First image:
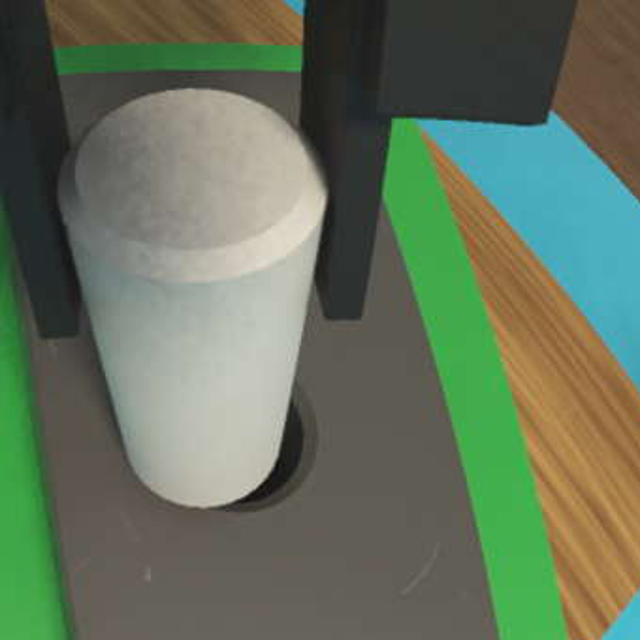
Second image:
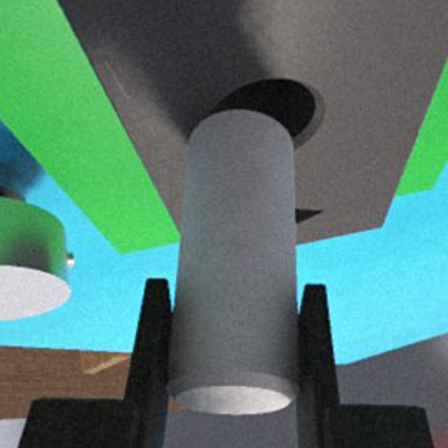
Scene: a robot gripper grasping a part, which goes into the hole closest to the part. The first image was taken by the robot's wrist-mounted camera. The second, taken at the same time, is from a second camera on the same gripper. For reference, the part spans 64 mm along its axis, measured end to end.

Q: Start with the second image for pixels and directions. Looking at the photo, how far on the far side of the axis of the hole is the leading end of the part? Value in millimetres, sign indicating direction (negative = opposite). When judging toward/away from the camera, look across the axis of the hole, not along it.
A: 1.5

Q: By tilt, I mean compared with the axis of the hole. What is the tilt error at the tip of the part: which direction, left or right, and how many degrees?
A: Right, 11°

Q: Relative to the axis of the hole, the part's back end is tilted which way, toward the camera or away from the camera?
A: Toward

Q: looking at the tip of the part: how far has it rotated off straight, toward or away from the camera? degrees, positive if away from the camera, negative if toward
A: +9°
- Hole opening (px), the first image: x=235, y=427
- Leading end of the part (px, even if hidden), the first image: x=202, y=437
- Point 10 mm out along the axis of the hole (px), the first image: x=250, y=407
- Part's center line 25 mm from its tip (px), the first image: x=200, y=363
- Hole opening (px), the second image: x=265, y=124
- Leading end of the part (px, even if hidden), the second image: x=241, y=144
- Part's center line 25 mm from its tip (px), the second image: x=238, y=228
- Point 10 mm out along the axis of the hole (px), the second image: x=274, y=158
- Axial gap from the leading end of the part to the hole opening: 2.7 mm
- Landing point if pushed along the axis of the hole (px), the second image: x=239, y=135
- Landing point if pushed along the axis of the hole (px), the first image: x=199, y=442
